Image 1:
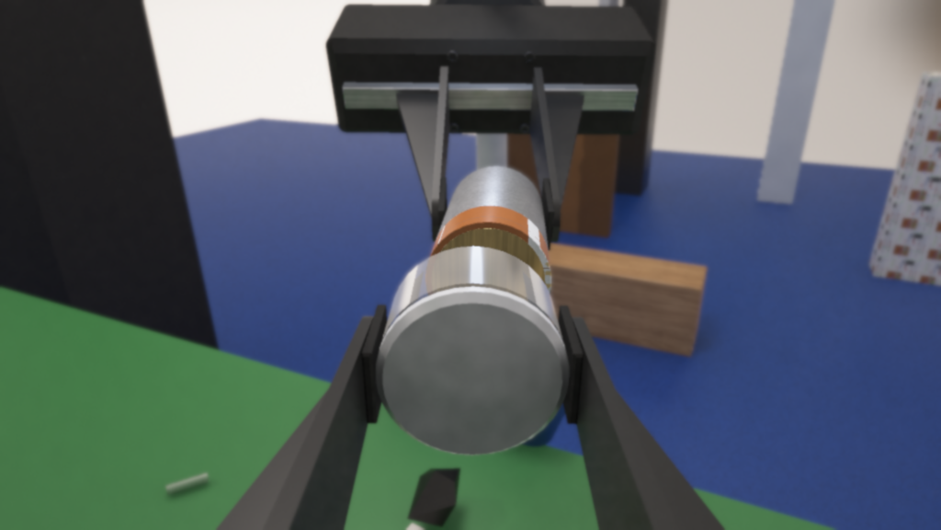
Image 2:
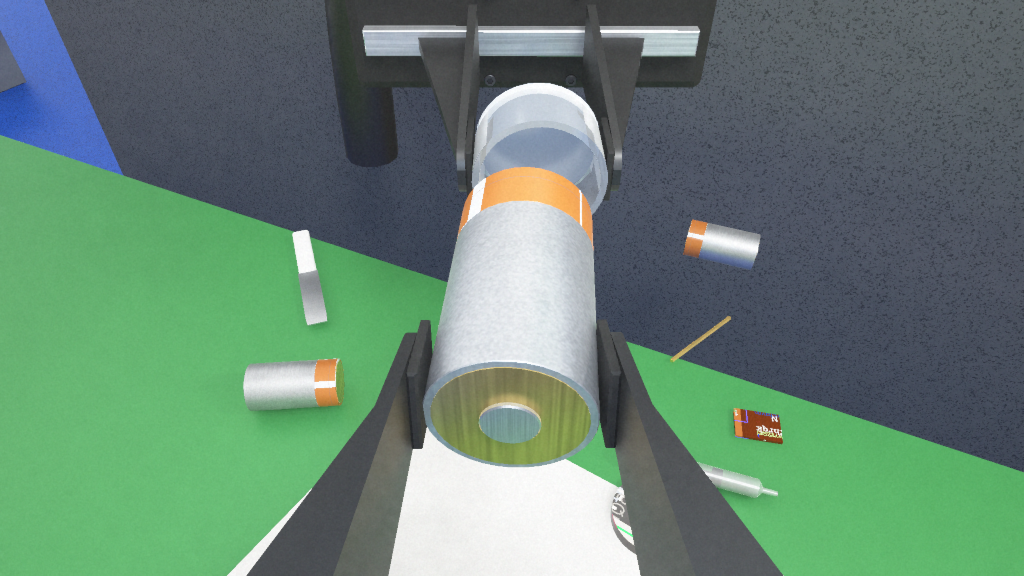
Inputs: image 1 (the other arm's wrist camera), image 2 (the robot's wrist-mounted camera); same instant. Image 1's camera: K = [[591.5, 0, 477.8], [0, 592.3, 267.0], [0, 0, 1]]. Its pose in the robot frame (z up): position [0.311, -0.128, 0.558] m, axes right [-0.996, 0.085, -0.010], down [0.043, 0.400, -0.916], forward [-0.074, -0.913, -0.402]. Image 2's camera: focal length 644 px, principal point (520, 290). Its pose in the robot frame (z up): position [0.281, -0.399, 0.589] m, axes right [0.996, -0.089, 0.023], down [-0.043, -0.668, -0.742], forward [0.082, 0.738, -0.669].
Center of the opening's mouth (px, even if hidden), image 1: (472, 323)
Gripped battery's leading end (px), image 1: (488, 282)
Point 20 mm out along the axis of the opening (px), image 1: (473, 285)
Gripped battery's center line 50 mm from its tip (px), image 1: (495, 221)
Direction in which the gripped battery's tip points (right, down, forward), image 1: [-0.06, 0.39, -0.92]
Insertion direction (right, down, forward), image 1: [0.01, 0.40, -0.92]
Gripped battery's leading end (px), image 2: (527, 222)
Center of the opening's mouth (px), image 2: (539, 182)
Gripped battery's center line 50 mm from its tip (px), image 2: (514, 374)
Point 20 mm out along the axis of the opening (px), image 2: (542, 225)
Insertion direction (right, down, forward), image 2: [-0.01, -0.67, 0.74]
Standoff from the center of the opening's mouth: 20 mm
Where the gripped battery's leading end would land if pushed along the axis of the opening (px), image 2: (525, 179)
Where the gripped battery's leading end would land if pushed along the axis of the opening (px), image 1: (489, 319)

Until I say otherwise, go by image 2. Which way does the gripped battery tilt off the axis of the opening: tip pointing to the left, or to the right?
Right

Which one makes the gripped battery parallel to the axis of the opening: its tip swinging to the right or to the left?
Left

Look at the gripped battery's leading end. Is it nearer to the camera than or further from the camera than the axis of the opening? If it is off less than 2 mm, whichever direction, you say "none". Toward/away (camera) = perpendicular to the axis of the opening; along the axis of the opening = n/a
none

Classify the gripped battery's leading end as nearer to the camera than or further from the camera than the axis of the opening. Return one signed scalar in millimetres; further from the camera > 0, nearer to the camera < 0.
-1

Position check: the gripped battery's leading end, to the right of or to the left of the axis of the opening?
Left

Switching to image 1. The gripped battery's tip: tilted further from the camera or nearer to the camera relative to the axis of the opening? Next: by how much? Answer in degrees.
Nearer, 1°

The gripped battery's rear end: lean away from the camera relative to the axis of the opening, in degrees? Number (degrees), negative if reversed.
+1
